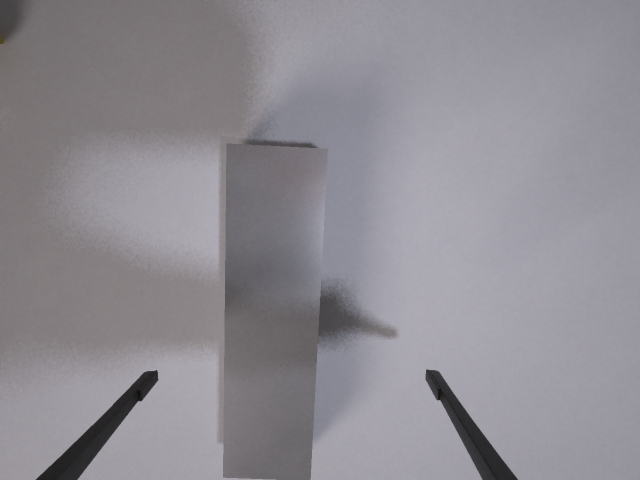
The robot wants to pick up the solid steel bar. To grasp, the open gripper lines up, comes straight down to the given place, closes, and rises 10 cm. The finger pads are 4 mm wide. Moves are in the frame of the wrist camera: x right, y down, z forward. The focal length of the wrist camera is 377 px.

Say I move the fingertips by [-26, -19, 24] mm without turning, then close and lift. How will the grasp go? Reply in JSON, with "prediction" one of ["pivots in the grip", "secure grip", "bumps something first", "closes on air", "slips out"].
{"prediction": "secure grip"}

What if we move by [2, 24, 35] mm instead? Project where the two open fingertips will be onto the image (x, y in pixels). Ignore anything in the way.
[193, 399] and [409, 398]
